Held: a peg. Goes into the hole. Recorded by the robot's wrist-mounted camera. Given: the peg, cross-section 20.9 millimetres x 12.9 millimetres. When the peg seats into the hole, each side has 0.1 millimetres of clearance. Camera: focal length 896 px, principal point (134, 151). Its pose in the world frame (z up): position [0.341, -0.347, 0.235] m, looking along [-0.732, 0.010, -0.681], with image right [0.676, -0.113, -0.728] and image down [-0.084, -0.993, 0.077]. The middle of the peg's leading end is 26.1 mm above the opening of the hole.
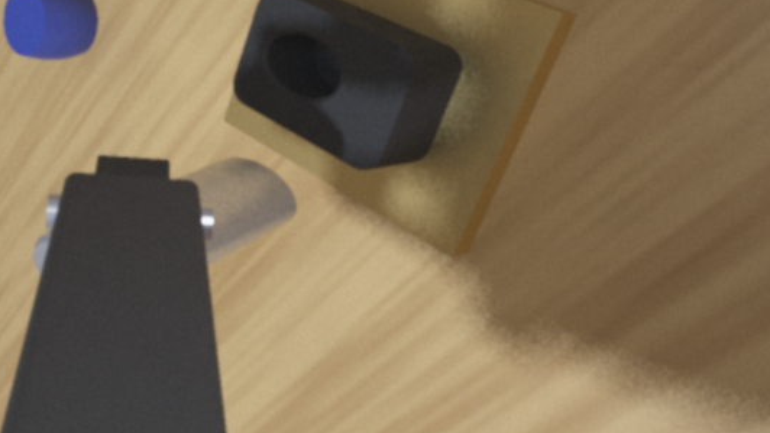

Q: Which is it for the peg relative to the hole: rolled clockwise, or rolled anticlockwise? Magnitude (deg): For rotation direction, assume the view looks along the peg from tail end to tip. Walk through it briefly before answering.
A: Across its tip, its midline runs from (252, 212) to (259, 166)
Matched to the hole, that would run from (250, 211) to (261, 167)
So it's rolled about 7° anticlockwise
=> 7 deg anticlockwise
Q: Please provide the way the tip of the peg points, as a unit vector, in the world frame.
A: [-0.04, 0.18, -0.98]
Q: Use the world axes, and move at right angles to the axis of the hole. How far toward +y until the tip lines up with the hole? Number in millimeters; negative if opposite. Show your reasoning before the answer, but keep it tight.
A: Move toward the bottom of the picture ≈ -25.2 mm, along [-0.03, -1.00, 0.00]
Move further from the camera ≈ 5.7 mm, along [-1.00, 0.03, 0.00]
y: -25.2 × -1.0 + 5.7 × 0.03 = 25.4 mm
=> 25.4
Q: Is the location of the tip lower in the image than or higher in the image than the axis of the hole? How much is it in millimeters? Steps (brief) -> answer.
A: Tip at (255, 189), hole at (299, 65)
Gap along the axis ≈ 26.1 mm
Pushed straight in, it lands at (331, 177)
Its miss has a component of 113.6 px toward the bottom of the picture
Scale that way ≈ 4.5 px/mm
Offset = 113.6 / 4.5 = 25.2 mm
=> 25.2 mm lower
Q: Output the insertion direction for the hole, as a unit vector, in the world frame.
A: [0.00, 0.00, -1.00]
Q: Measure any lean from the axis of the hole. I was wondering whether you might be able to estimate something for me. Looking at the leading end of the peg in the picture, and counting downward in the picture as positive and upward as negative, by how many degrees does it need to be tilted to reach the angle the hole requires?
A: +10°
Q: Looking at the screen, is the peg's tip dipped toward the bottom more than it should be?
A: No
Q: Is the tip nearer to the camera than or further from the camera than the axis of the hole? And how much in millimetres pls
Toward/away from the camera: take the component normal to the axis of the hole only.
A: 5.7 mm nearer
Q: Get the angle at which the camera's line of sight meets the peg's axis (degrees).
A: 39
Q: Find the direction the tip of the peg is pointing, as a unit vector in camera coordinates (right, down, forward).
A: [0.67, -0.25, 0.70]
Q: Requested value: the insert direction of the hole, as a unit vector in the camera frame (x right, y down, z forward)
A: [0.73, -0.08, 0.68]
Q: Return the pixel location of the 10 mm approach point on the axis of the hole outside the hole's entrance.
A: (272, 66)
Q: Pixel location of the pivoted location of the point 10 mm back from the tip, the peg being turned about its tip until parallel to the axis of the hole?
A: (222, 195)
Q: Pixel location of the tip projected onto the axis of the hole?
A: (223, 67)
